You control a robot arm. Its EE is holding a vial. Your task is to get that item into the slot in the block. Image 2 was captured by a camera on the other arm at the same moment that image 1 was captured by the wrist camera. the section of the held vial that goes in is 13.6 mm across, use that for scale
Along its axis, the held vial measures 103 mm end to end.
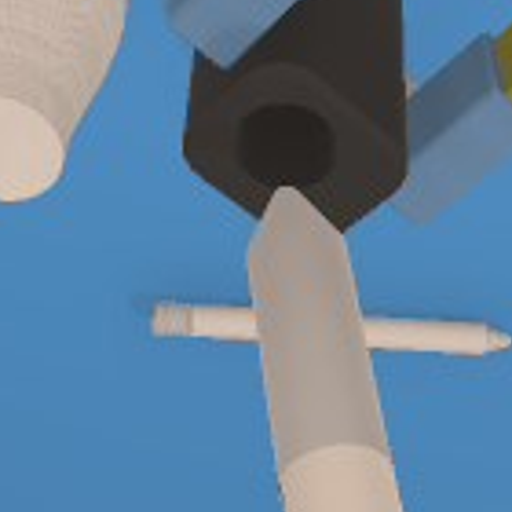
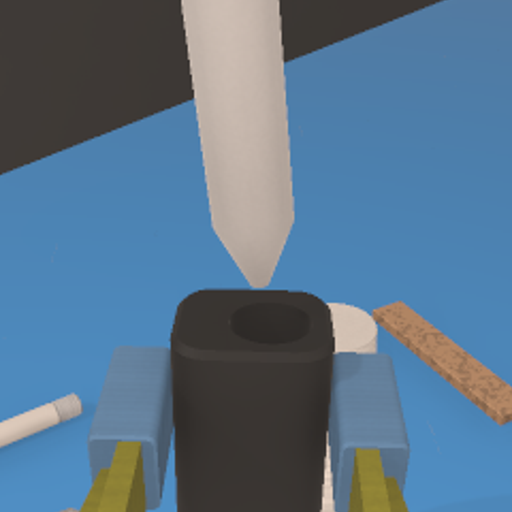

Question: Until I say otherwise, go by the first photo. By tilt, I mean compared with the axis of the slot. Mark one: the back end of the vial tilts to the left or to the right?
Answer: right

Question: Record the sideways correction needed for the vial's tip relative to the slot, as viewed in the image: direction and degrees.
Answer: Right, 9°

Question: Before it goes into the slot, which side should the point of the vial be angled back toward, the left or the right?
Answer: It should be angled back toward the right.

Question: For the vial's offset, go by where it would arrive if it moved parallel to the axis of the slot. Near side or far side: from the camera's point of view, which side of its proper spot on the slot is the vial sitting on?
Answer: Far side

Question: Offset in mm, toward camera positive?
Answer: -2.8 mm

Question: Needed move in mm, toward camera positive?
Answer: 2.8 mm
